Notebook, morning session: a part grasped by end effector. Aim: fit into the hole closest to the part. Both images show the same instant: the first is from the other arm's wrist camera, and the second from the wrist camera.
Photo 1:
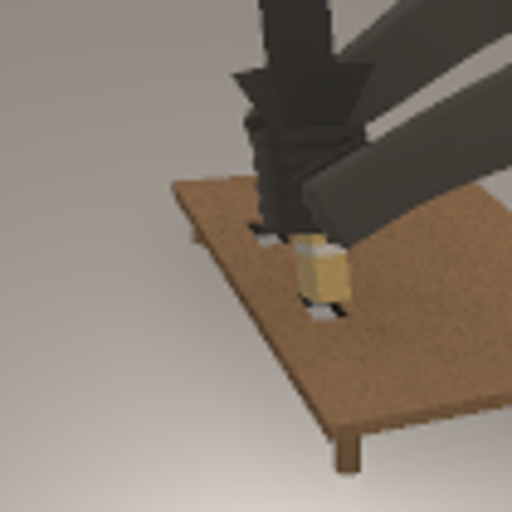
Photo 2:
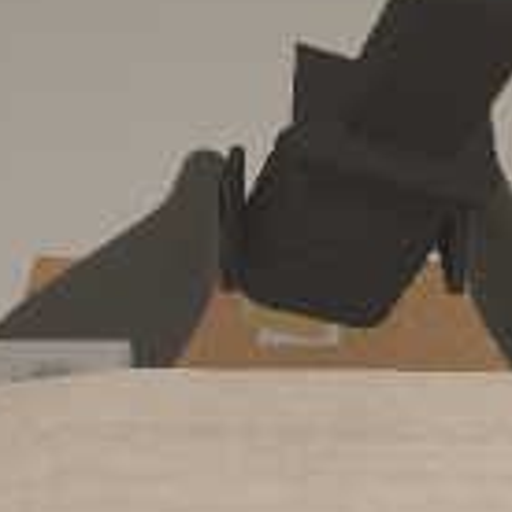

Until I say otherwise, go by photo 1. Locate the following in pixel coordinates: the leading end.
(325, 298)
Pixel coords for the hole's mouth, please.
(321, 304)
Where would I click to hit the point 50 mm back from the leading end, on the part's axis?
(298, 49)
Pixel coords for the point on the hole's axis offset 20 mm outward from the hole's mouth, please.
(321, 216)
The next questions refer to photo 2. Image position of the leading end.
(282, 315)
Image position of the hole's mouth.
(297, 325)
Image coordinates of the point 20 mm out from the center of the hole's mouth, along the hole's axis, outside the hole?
(296, 246)
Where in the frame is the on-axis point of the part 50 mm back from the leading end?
(408, 105)
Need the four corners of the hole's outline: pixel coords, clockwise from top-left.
(257, 307), (339, 308), (339, 344), (254, 343)
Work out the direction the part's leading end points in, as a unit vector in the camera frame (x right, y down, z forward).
[-0.38, 0.66, 0.64]
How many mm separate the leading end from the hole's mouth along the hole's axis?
3 mm
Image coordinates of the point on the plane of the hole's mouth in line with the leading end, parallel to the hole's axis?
(282, 325)
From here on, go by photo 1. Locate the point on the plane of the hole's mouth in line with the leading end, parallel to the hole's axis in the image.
(325, 309)
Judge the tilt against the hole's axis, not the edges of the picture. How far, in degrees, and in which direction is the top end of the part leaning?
6° to the left
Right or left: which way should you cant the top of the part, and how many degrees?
Right, 6 degrees
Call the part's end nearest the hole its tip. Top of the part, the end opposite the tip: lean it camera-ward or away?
Camera-ward
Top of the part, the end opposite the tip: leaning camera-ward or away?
Away
